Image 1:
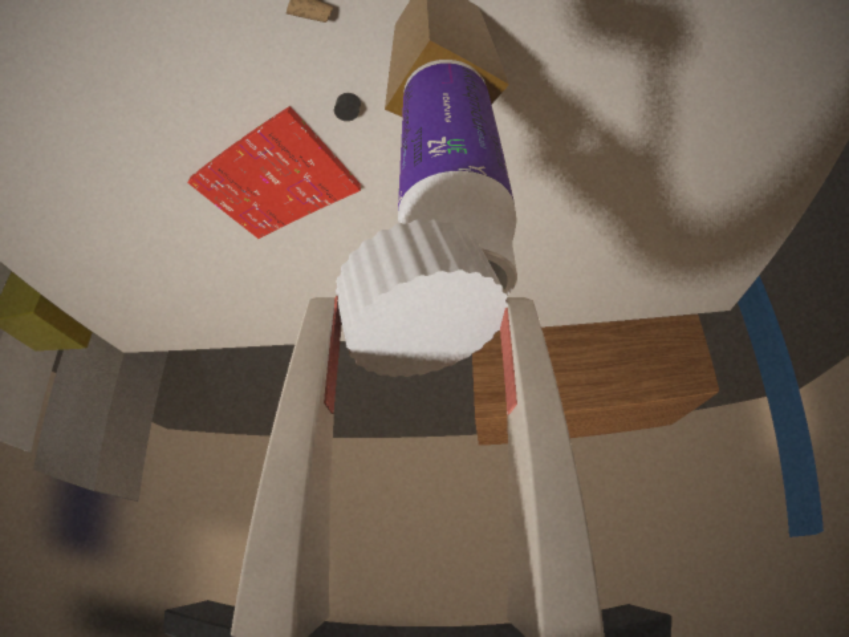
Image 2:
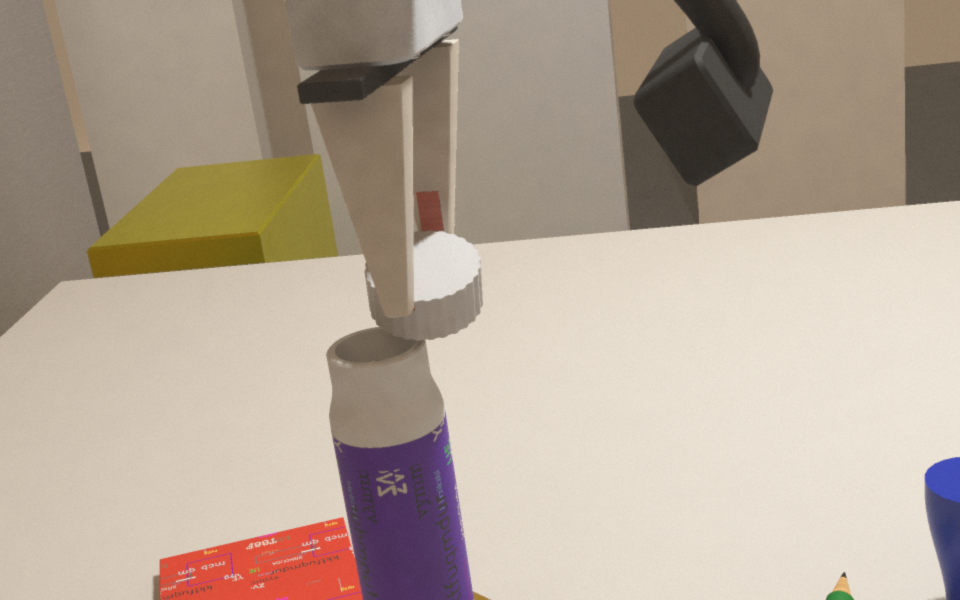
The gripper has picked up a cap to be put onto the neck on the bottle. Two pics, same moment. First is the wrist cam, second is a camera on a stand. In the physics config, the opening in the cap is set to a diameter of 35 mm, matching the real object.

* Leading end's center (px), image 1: (411, 280)
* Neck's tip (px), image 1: (461, 284)
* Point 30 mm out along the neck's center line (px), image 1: (466, 378)
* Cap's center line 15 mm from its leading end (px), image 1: (428, 325)
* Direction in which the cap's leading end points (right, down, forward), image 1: [-0.26, -0.76, 0.60]
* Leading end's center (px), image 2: (426, 303)
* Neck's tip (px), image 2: (375, 345)
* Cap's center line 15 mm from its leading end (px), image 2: (423, 268)
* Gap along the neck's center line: 8.8 mm
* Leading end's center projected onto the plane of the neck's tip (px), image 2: (430, 327)
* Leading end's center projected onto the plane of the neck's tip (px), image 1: (411, 253)
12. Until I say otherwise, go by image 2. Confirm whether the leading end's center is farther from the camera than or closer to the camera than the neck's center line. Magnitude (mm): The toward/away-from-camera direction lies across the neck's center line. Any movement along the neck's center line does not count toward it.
Farther, 8.3 mm
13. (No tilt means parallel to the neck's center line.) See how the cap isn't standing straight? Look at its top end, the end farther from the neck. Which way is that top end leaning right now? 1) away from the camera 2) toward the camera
2
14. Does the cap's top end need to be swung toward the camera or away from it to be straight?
The top end needs to be swung away from the camera.
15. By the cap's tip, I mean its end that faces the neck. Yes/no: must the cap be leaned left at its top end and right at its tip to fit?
yes
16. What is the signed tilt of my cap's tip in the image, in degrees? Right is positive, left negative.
-2°
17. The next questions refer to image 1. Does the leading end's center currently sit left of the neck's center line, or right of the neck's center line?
Left
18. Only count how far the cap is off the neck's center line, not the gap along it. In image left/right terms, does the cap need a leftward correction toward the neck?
No
